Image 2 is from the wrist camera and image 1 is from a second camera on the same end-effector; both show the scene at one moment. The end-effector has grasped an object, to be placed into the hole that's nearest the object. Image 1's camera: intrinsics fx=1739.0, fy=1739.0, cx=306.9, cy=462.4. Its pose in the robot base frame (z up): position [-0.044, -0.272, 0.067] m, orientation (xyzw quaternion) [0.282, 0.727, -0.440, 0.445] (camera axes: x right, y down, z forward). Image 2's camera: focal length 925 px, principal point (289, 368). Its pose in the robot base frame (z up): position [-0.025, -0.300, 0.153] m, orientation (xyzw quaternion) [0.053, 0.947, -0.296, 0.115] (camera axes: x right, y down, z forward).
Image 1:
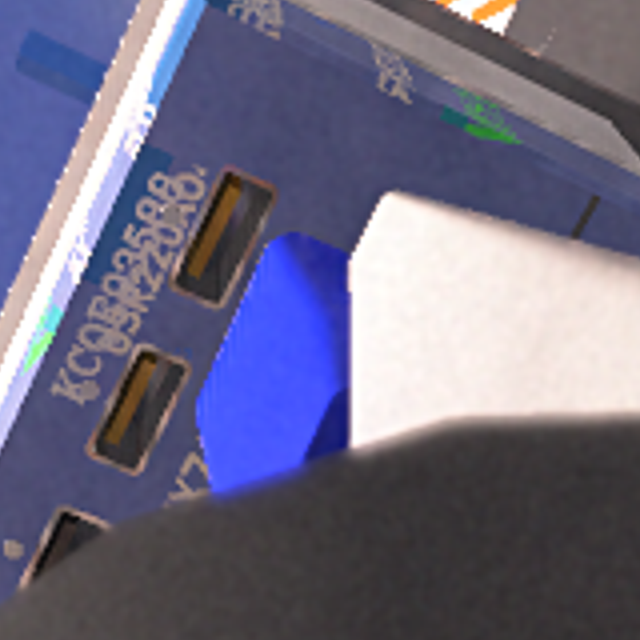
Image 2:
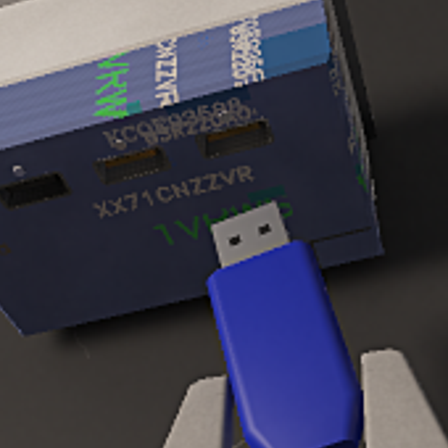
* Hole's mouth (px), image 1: (222, 238)
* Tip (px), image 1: (263, 313)
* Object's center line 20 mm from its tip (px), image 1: (287, 366)
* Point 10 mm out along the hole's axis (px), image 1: (221, 271)
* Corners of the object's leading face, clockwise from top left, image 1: (268, 240), (315, 260), (259, 384), (212, 365)
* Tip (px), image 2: (247, 221)
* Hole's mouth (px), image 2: (234, 139)
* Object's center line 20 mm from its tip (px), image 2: (272, 306)
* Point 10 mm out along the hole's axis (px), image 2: (237, 177)
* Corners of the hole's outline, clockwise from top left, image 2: (197, 137), (264, 119), (271, 140), (206, 157)
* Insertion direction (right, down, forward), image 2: [-0.08, -0.81, 0.58]
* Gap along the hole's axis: 17 mm
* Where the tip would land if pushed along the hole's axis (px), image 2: (242, 155)
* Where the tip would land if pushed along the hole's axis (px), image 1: (261, 254)

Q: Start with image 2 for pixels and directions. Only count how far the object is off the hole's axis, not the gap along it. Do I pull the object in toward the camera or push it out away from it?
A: Pull it in toward the camera, 4 mm.

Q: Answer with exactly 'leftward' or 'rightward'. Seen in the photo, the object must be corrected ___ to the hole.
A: leftward

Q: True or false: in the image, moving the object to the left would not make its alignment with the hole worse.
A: True

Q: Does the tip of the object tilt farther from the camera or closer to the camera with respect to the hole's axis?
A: Farther

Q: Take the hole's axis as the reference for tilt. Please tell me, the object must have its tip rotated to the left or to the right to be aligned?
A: To the right.

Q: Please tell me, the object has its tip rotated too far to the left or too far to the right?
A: Too far to the left.

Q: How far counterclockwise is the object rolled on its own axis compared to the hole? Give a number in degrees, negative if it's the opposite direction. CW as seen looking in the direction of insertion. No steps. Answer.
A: 1

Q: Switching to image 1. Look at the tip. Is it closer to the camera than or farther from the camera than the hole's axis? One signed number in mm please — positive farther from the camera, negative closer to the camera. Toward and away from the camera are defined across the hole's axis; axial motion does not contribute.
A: 2

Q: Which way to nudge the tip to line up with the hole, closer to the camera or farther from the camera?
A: Closer
